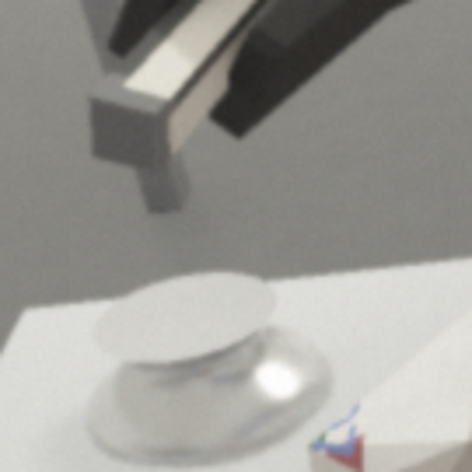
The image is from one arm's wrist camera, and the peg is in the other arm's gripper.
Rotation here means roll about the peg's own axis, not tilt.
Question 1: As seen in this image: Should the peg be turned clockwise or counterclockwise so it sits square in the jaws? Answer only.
clockwise
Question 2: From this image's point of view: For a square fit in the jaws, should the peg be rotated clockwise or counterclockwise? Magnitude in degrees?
23 degrees clockwise
